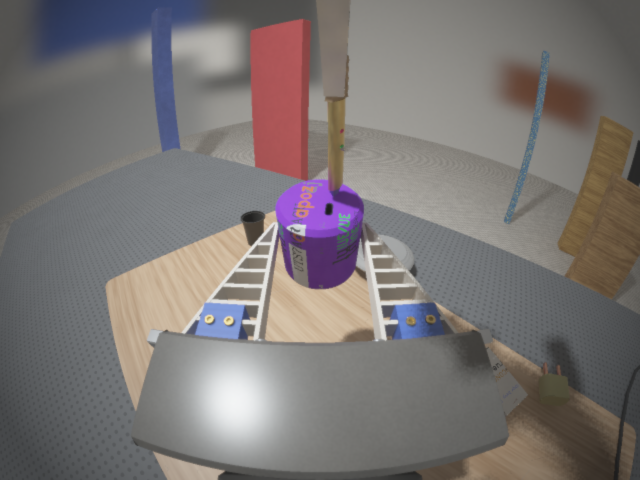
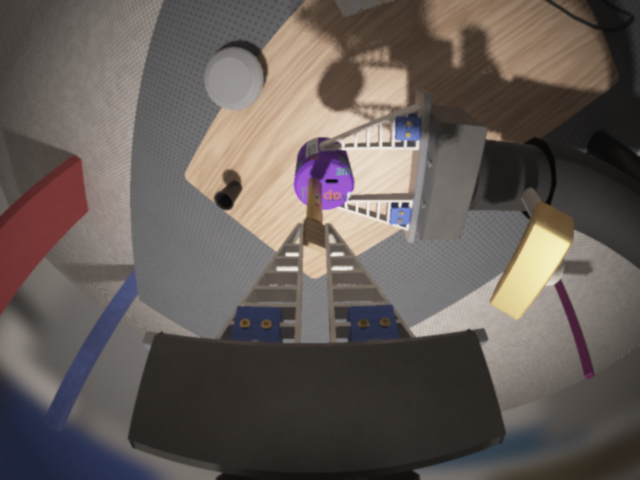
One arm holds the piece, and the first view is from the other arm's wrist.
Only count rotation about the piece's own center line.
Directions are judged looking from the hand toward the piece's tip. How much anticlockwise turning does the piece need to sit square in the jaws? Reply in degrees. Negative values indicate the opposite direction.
30.5

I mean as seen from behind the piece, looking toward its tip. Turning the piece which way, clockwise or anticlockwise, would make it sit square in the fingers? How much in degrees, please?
Anticlockwise, 30.5°
